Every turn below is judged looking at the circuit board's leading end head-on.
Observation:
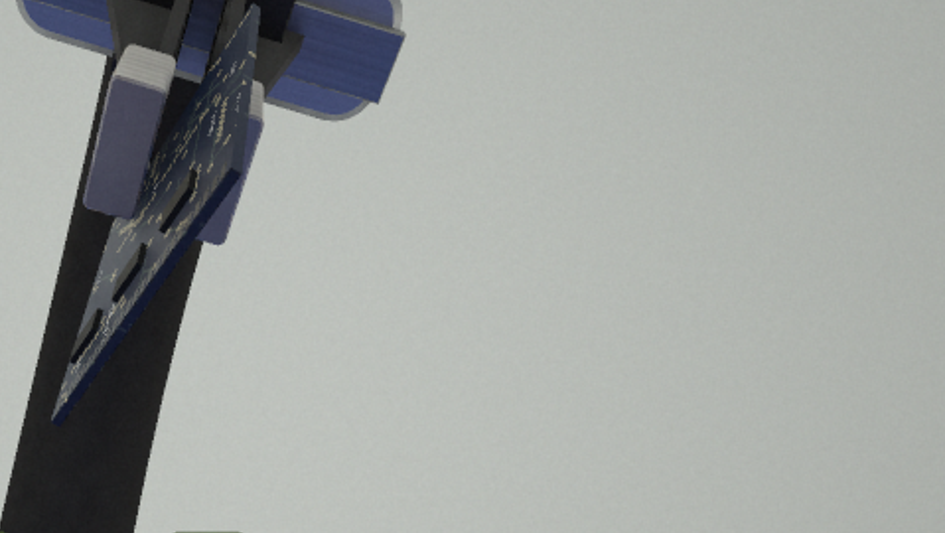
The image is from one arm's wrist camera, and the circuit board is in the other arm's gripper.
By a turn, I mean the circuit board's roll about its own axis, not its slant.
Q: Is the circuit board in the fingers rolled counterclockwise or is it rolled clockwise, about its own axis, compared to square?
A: Clockwise
